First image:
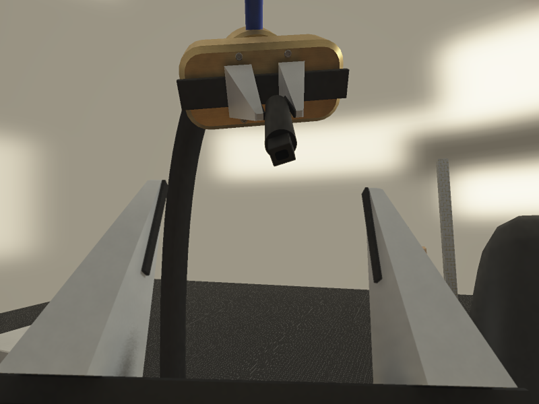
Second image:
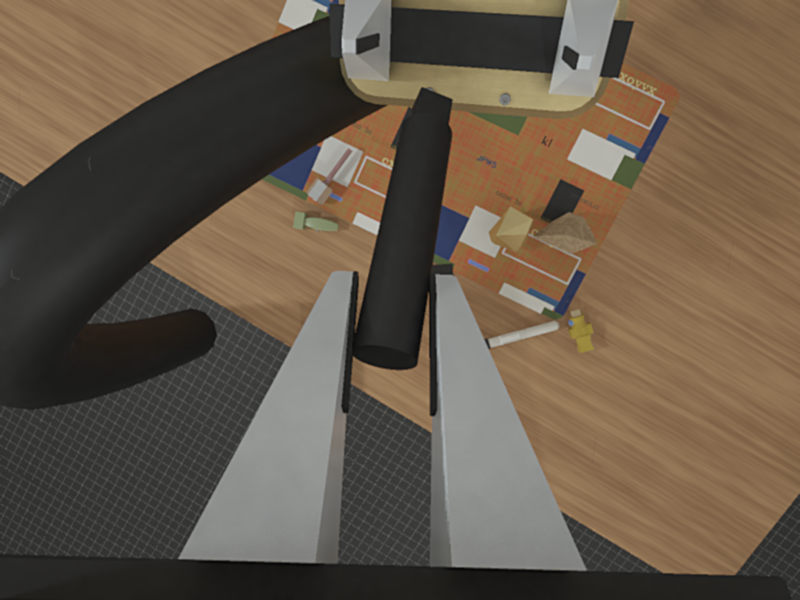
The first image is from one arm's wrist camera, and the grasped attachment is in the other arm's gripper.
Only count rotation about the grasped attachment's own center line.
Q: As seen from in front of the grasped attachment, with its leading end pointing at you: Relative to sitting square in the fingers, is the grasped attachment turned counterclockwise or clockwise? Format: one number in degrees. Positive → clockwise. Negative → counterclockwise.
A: -16.6

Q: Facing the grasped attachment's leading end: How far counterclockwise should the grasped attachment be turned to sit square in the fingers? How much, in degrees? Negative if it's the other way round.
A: -16.6

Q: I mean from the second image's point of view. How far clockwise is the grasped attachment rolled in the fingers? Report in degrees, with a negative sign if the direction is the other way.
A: +16.6
